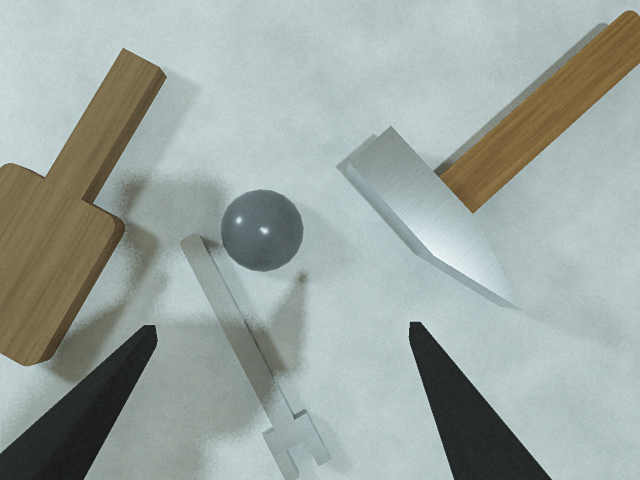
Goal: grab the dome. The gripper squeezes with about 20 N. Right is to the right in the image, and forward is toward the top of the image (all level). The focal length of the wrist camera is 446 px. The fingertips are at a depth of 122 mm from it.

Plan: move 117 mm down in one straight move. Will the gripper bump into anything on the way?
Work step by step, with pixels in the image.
Path of the gripper's tip: (283, 331) to (300, 305)
Height above the table: 155 mm to 38 mm
Nothing is in the way.
Answer: No
